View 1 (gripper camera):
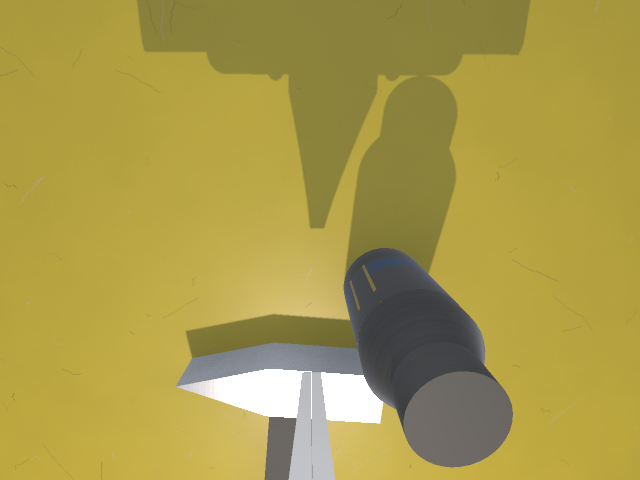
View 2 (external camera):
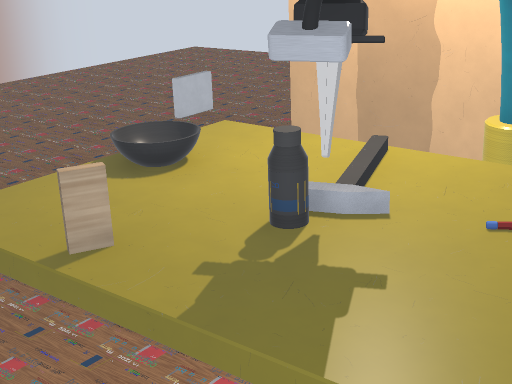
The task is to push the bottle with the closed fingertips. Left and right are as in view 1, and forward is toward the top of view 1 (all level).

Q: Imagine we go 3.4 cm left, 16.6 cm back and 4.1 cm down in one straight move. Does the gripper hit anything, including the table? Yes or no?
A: No
